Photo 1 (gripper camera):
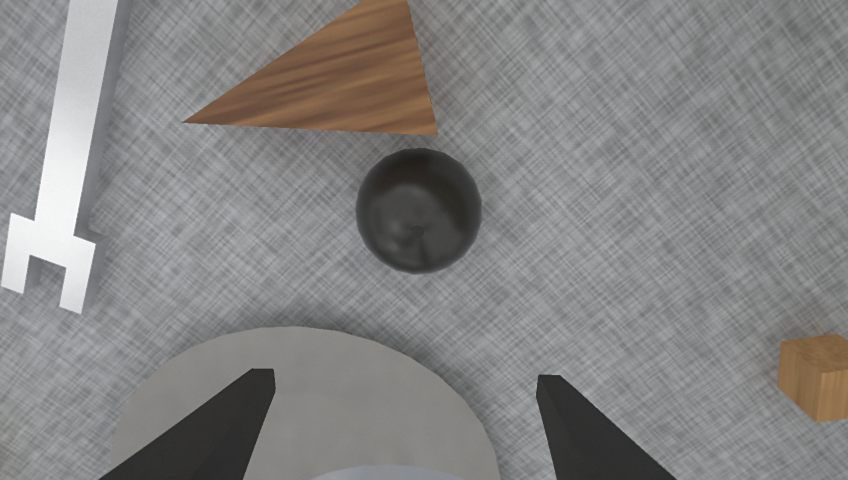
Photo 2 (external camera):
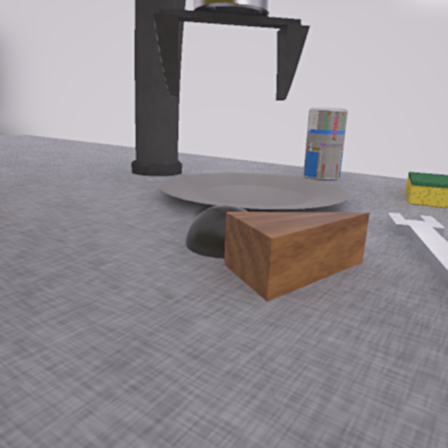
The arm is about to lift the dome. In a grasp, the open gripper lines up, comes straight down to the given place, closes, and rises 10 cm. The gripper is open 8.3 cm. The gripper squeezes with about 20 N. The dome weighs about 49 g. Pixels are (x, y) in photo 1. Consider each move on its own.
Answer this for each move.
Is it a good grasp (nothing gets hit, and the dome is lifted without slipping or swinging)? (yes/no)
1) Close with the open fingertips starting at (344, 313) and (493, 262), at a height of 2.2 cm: no
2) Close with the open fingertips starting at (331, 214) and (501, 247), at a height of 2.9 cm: no
